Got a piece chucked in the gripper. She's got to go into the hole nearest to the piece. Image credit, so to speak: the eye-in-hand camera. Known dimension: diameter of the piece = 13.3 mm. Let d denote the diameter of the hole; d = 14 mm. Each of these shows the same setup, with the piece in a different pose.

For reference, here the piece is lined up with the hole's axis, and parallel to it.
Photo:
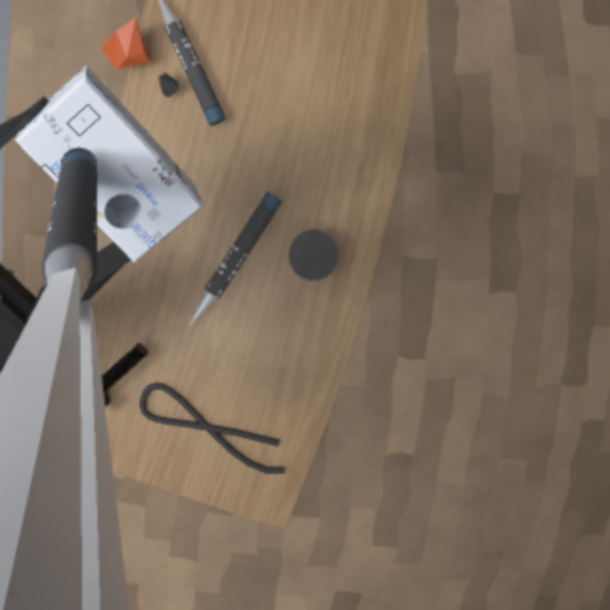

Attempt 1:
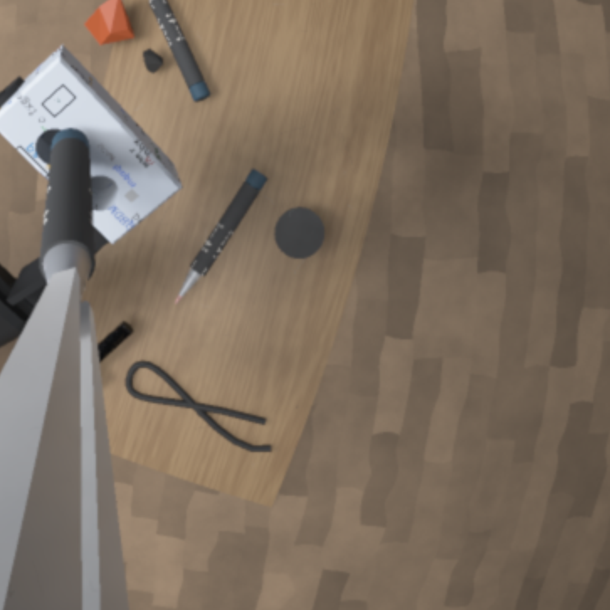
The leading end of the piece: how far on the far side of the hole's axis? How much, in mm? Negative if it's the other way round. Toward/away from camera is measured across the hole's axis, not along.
-1.8
